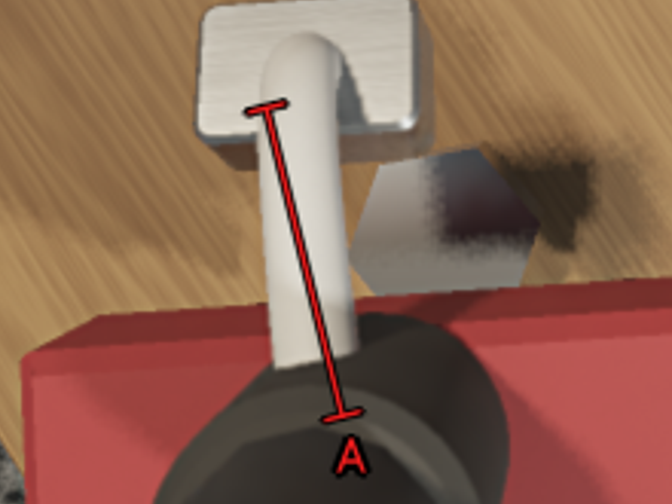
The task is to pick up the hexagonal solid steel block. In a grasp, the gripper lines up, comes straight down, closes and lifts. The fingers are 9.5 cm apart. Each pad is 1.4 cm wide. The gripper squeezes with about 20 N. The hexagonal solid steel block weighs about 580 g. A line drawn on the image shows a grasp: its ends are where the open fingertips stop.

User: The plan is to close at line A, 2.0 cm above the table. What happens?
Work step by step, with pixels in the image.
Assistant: Open fingertips: [266, 108] and [342, 415]
Way in: clear.
Between the pads: nothing. They close 0.8 cm to the side of it.
Answer: The fingers miss it, and close on air.
